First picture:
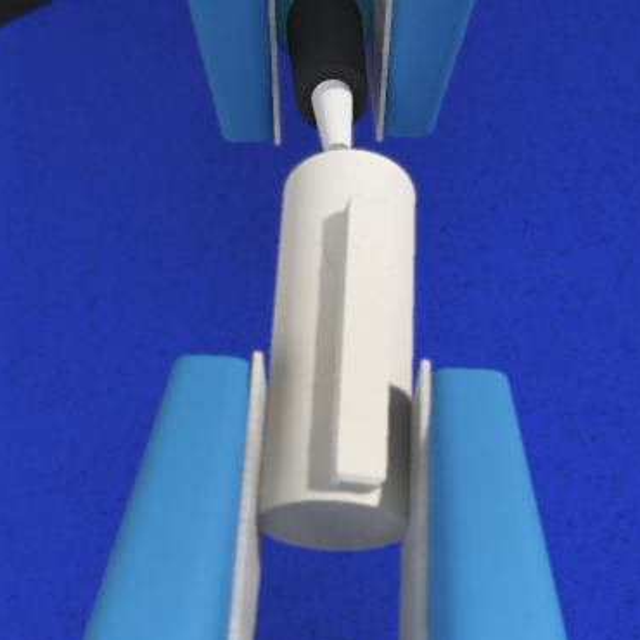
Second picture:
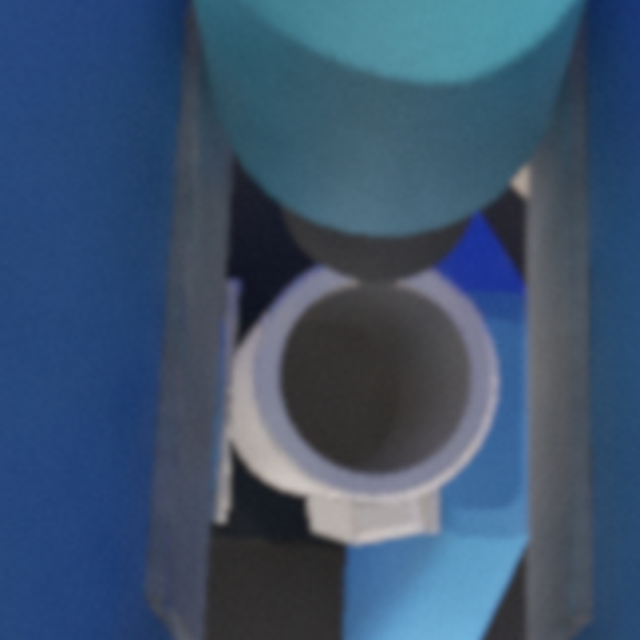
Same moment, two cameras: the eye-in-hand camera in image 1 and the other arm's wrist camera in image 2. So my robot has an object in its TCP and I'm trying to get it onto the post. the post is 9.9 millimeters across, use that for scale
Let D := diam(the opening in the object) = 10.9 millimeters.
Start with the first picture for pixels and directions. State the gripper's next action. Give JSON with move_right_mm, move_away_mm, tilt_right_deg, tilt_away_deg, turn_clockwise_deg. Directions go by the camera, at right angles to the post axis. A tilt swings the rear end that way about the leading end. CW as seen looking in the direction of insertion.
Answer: {"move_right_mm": -0.7, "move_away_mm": 4.1, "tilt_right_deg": 7, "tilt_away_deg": -8, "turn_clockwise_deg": 0}
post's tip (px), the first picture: [337, 153]
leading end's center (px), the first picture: [349, 196]
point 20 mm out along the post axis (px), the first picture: [351, 281]
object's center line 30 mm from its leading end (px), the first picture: [336, 457]
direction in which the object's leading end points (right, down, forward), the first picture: [0.05, -0.94, 0.34]
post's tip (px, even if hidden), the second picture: [376, 245]
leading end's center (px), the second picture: [375, 376]
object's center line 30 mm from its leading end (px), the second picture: [325, 396]
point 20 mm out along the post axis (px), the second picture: [372, 333]
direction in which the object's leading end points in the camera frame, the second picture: [0.08, -0.19, -0.98]
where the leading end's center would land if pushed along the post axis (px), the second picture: [378, 327]
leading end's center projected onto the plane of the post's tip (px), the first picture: [340, 121]
